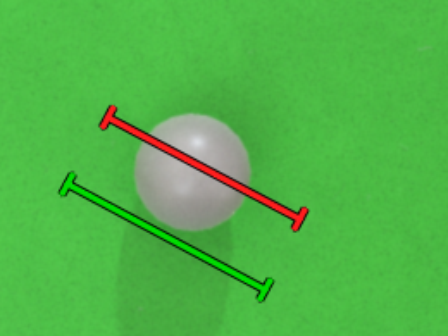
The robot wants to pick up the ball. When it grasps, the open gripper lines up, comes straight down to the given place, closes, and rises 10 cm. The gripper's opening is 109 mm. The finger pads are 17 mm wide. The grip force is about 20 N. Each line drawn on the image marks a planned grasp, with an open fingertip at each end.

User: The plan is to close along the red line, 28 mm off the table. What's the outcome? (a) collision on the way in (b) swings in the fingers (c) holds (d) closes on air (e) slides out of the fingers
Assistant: c
